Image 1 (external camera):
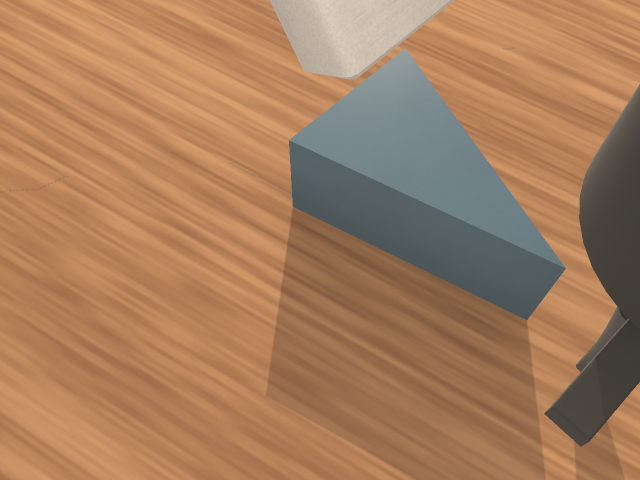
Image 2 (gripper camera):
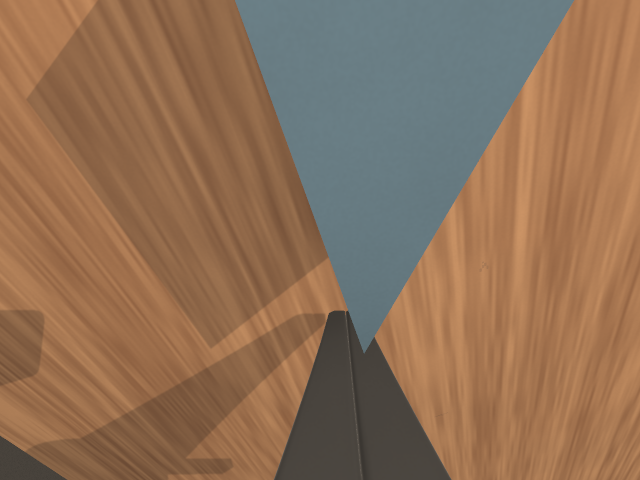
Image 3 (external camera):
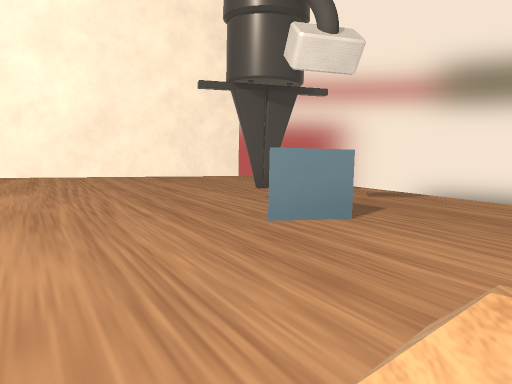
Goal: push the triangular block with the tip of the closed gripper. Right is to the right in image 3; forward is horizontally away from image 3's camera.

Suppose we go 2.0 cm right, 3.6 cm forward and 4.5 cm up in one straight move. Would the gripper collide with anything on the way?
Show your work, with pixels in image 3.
Path of the gripper's tip: [262, 188] to [283, 139]
Height above the table: 1.0 cm to 5.4 cm
Nothing is in the way.
Answer: No.
